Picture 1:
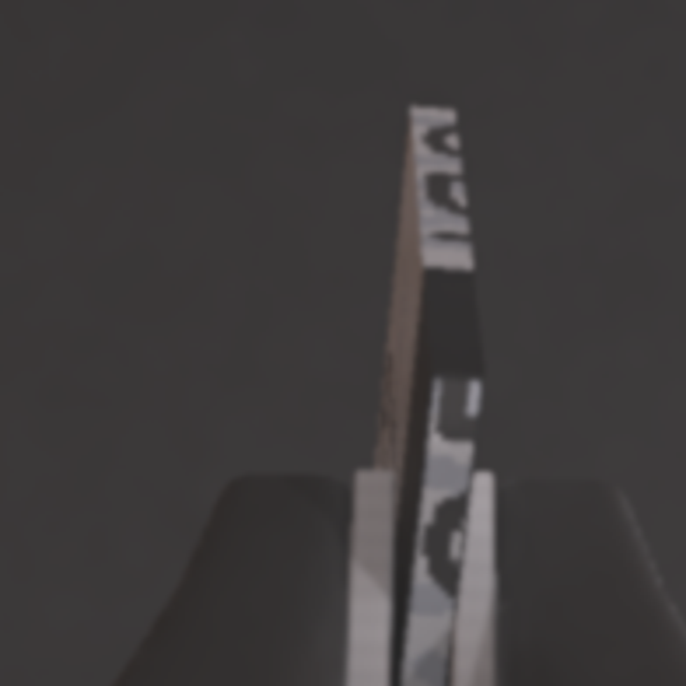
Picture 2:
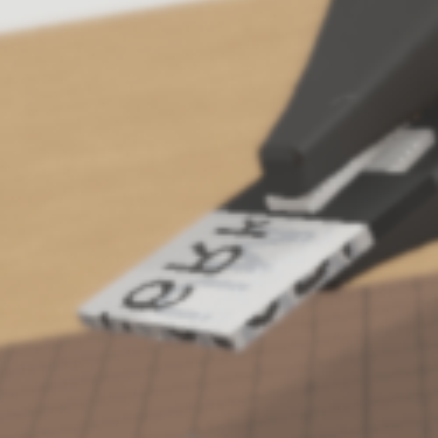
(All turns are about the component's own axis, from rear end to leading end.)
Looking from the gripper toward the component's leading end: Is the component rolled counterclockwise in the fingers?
No
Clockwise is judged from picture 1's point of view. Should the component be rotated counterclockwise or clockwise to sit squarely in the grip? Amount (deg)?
Counterclockwise, 5°
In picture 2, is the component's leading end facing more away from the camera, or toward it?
Toward
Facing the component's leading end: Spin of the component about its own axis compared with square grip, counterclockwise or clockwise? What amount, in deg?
Counterclockwise, 5°
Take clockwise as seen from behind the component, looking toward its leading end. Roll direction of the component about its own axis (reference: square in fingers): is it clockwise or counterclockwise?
Clockwise
